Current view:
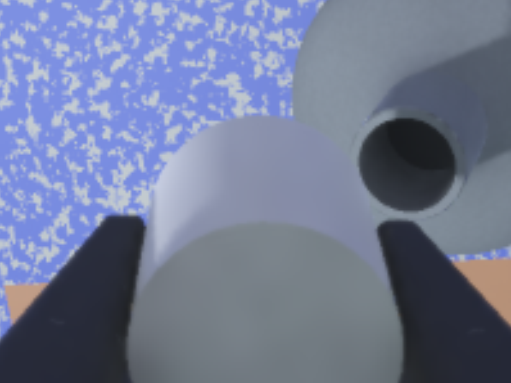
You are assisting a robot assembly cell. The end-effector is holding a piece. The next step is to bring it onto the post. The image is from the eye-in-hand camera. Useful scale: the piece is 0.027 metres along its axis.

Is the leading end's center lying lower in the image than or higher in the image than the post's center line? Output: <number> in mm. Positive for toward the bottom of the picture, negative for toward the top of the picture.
-3
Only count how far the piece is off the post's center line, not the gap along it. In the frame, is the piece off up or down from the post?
up
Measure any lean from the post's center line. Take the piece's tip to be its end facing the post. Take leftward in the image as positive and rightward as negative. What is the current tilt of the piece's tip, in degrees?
17°
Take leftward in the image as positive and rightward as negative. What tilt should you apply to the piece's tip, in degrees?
-17°
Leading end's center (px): x=259, y=220
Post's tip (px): x=406, y=165
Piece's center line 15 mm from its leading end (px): x=262, y=286
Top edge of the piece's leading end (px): x=260, y=114
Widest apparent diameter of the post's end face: 121 px
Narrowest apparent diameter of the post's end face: 112 px
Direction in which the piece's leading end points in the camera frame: [0.02, -0.25, 0.97]
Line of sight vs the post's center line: 20 degrees
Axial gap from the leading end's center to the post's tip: 29 mm
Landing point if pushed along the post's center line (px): x=334, y=132
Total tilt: 17 degrees
